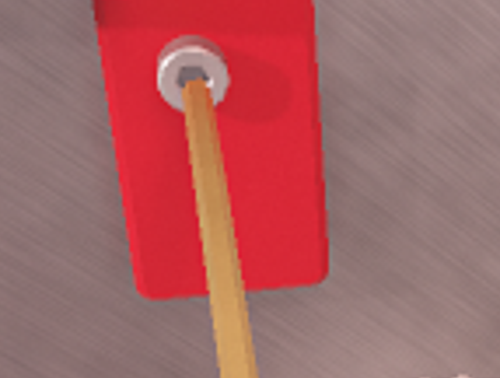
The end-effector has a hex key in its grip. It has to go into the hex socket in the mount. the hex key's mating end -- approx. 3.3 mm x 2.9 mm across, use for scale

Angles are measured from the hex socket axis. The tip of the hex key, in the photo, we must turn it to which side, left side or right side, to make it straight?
right
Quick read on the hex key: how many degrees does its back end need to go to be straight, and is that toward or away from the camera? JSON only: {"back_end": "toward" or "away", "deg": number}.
{"back_end": "toward", "deg": 9}
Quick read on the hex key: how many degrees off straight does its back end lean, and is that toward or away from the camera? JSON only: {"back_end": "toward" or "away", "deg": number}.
{"back_end": "away", "deg": 9}
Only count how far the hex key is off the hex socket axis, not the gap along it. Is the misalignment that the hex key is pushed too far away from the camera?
No
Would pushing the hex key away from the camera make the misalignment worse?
No
